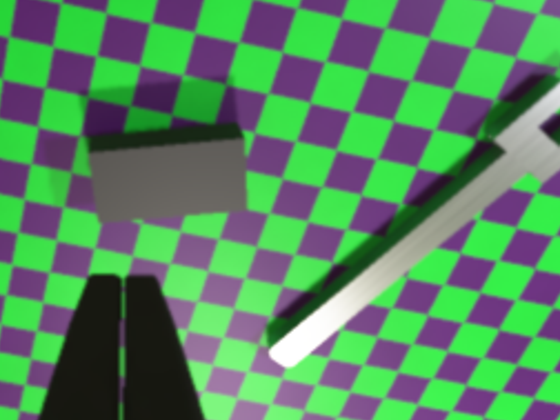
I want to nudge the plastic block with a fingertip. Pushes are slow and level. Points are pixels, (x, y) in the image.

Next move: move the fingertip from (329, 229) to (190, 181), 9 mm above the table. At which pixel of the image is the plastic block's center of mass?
(167, 172)

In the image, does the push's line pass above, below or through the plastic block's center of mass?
Through it

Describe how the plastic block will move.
It slides along with almost no turn.
